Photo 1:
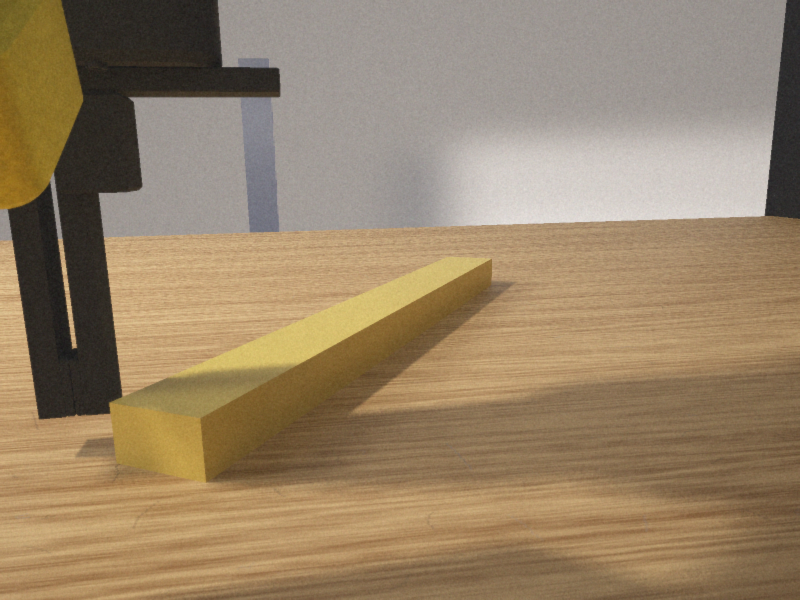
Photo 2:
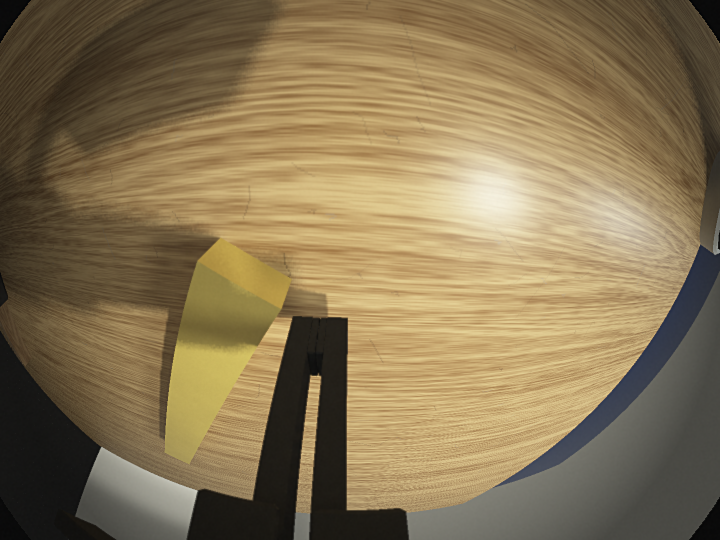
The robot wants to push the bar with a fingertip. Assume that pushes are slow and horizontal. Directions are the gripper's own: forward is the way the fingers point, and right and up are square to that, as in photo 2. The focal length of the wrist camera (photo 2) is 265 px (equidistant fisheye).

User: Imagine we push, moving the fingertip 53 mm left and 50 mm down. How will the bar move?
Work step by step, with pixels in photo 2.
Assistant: The push goes from (321, 329) to (225, 393).
In photo 2, it goes mostly left.
The center of mass is at (189, 414). Projected to the push's height, it's at (188, 418).
The push's line passes through the center of mass.
Pushing left, through the center of mass, slides it with almost no turn.
Answer: It slides along with almost no turn.

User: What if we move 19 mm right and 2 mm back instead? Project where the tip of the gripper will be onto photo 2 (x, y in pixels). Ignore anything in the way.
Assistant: (377, 335)

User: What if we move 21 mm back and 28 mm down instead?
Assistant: (322, 421)

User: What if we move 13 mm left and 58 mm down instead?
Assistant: (304, 410)
